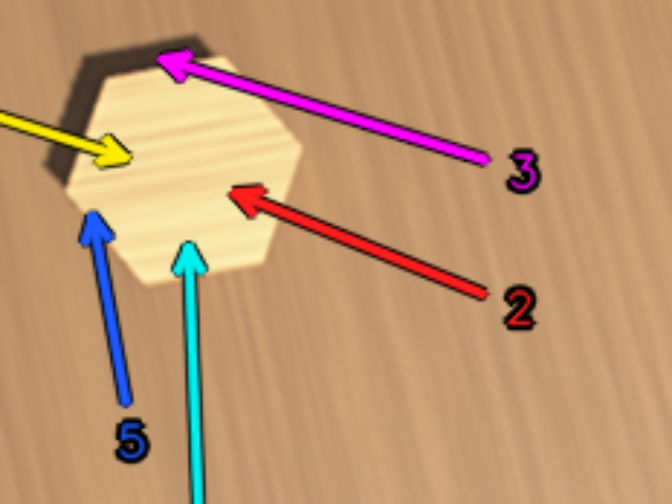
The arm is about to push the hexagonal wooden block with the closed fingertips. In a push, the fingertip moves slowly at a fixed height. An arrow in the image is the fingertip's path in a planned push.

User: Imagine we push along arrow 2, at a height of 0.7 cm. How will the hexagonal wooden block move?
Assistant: It slides along with almost no turn.
